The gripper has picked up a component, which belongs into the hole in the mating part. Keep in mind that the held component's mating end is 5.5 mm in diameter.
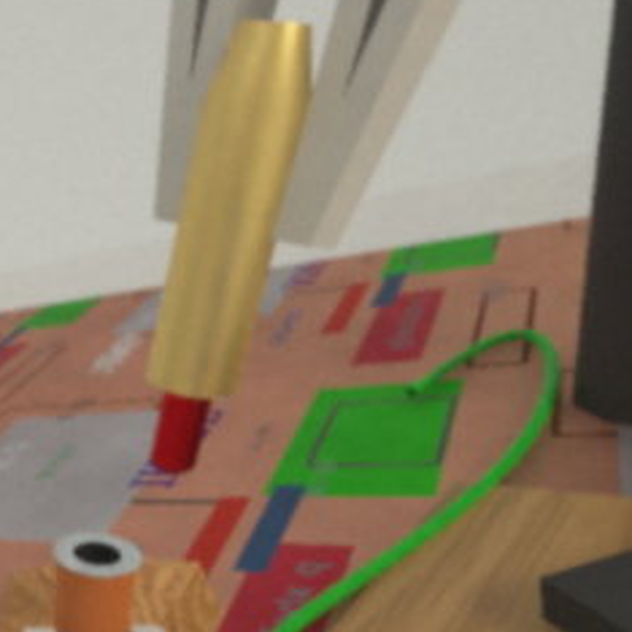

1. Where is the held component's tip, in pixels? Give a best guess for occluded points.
x=171, y=467

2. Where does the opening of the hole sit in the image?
x=97, y=553

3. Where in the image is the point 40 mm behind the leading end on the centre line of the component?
x=254, y=109

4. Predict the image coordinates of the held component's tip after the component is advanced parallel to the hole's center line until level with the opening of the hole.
x=160, y=547

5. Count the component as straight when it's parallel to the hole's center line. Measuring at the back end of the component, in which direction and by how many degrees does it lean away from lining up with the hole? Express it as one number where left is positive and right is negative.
-5°

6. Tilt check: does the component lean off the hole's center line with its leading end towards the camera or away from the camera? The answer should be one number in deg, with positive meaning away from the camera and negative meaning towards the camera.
1

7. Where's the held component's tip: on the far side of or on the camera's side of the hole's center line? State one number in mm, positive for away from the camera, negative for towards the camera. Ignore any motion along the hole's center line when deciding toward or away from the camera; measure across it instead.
4

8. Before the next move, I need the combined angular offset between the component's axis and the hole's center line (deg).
5°
